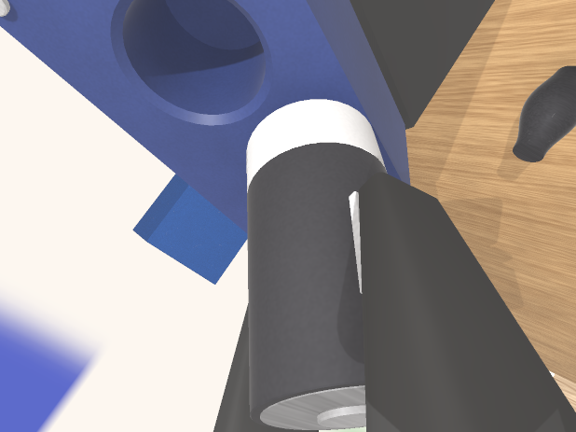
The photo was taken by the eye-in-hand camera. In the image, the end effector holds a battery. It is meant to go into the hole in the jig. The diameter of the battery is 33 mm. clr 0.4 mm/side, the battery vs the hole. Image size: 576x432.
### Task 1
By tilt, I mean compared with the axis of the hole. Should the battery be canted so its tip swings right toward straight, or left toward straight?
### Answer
Right
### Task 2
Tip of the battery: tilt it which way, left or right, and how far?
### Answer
9° to the right
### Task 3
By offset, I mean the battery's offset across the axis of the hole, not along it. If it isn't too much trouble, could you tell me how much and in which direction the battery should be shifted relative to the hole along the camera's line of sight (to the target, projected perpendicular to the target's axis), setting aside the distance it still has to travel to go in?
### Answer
10.8 mm toward the camera
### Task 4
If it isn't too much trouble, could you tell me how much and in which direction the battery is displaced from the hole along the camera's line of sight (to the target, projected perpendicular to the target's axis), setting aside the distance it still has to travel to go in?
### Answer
10.8 mm away from the camera
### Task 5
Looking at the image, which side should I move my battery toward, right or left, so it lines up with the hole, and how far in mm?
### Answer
Left, 32.7 mm
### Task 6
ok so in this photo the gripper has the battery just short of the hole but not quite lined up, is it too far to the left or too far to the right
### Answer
too far to the right
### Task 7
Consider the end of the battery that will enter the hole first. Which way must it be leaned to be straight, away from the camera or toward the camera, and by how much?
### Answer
Toward the camera, 7°
